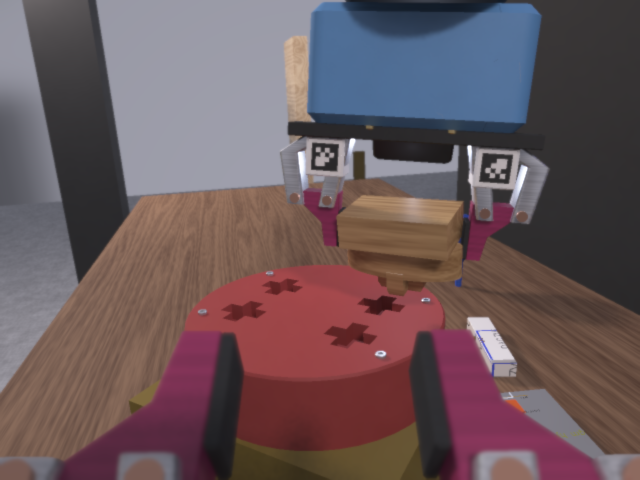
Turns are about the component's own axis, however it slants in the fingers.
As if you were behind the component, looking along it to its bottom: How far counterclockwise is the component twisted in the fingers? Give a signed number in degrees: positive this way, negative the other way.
-15
